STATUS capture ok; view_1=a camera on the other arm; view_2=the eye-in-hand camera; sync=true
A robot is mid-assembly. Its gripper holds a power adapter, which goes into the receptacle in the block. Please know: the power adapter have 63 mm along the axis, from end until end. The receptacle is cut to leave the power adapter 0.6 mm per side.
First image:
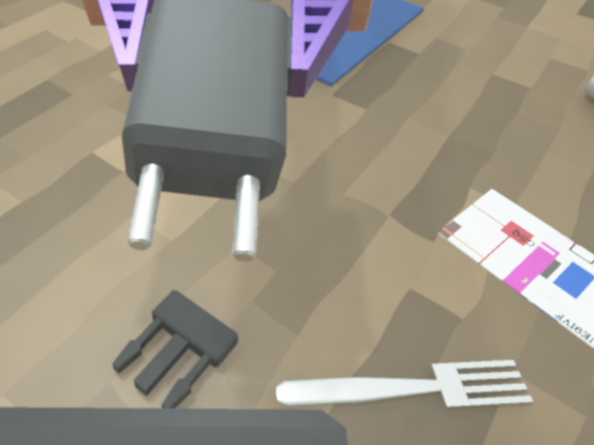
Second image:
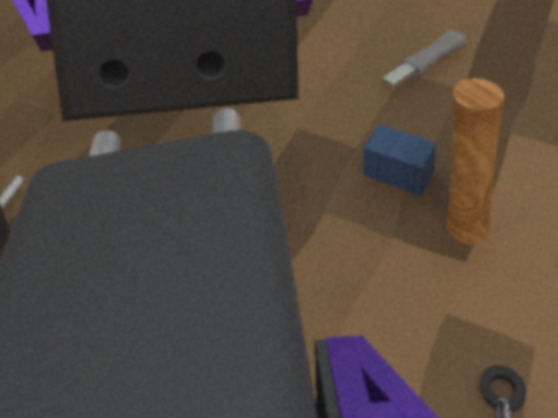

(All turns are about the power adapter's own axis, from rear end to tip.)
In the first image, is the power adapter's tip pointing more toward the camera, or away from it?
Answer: Toward
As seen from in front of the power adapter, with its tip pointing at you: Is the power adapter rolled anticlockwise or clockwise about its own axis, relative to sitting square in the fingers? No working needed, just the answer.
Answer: Clockwise
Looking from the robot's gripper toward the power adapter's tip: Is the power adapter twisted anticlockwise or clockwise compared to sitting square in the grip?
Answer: Anticlockwise
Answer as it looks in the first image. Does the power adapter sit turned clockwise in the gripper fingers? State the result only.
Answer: Yes
